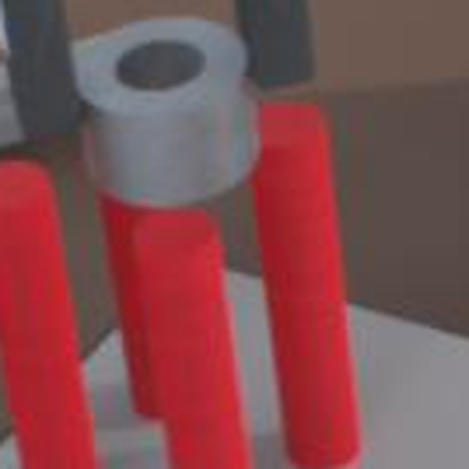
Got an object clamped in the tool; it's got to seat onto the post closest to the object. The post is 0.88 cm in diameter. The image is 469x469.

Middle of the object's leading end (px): [173, 157]
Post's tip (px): [174, 232]
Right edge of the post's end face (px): [216, 226]
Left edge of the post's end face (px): [132, 238]
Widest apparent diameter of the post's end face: 84 px
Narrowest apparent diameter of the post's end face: 49 px
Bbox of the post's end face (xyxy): [132, 207, 216, 257]
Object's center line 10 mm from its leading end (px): [161, 77]
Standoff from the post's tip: 7.9 mm
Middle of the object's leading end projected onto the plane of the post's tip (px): [182, 219]
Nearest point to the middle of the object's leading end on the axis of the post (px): [165, 170]
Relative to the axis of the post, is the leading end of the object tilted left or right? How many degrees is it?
0 degrees
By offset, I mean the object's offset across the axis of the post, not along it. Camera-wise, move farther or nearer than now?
Nearer
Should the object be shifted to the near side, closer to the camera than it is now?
Yes
